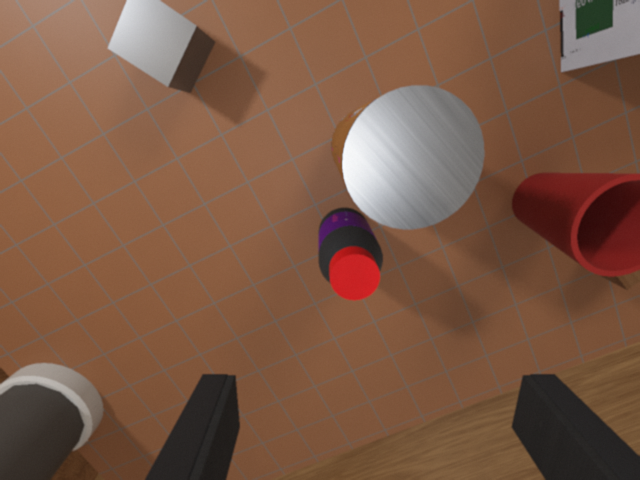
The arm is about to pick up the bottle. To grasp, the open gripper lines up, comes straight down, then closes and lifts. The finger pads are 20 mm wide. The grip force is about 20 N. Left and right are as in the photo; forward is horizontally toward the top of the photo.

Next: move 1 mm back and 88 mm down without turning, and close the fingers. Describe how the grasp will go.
The fingers miss it, and close on air.

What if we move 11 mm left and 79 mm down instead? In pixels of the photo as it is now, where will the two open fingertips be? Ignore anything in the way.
(249, 288) and (413, 289)
